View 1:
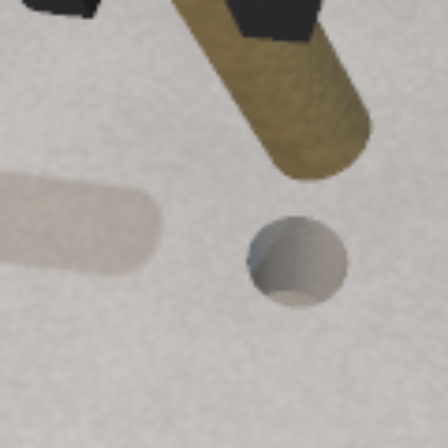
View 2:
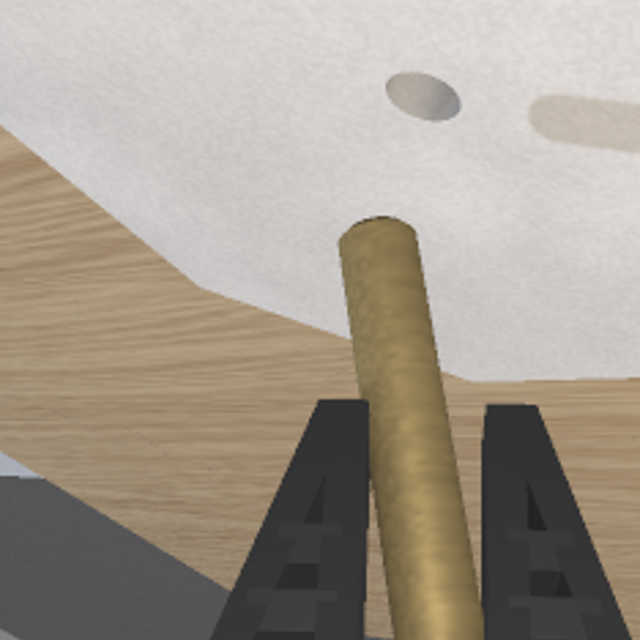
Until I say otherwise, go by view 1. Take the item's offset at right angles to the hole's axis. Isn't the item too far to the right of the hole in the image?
Yes
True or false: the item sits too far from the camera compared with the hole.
True
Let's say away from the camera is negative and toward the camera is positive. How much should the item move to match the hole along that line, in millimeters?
+2.0 mm
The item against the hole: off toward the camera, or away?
away
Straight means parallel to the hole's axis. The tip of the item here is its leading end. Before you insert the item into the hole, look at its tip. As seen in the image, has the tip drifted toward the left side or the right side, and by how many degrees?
The right side, 24 degrees
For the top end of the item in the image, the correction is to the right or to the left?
right
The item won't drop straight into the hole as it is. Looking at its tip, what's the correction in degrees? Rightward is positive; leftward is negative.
-24°
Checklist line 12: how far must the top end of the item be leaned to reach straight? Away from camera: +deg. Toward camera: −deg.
-5°
